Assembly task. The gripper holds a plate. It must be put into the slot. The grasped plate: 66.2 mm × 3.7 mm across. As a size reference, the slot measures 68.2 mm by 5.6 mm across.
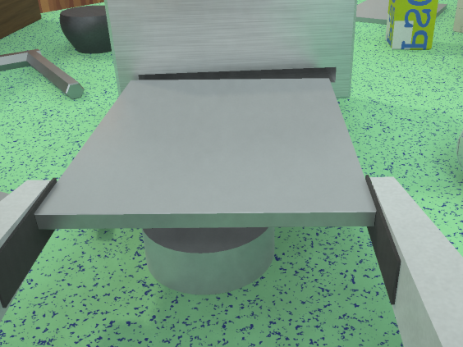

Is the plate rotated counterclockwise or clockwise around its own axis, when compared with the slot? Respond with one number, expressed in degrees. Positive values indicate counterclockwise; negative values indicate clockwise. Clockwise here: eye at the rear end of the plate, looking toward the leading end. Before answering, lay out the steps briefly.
Across its leading end, its midline runs from (131, 85) to (328, 83)
Matched to the slot, that would run from (131, 85) to (328, 83)
So it's rolled about 0°
So: 0
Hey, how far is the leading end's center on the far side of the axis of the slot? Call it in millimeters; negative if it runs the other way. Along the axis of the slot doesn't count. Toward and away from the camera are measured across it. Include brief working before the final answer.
Leading end at (230, 84), slot at (239, 78)
Gap along the axis ≈ 5.8 mm
Pushed straight in, it lands at (229, 78)
Its miss has a component of 1.0 px towards the camera
Scale that way ≈ 2.78 px/mm
Offset = 1.0 / 2.78 = 0.4 mm
So: -0.4
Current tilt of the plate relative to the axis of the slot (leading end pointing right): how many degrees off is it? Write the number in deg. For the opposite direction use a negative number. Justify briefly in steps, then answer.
Leading end at (230, 84)
50 mm back along its center line: (218, 150)
If it were straight, that would be at (237, 149)
The difference has a component of 19.1 px left
At about 4.04 px/mm, that's 19.1 / 4.04 = 4.7 mm
Its rear end leans asin(4.7 / 50) = 5° that way, so its leading end points right
So: +5
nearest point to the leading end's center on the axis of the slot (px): (239, 84)
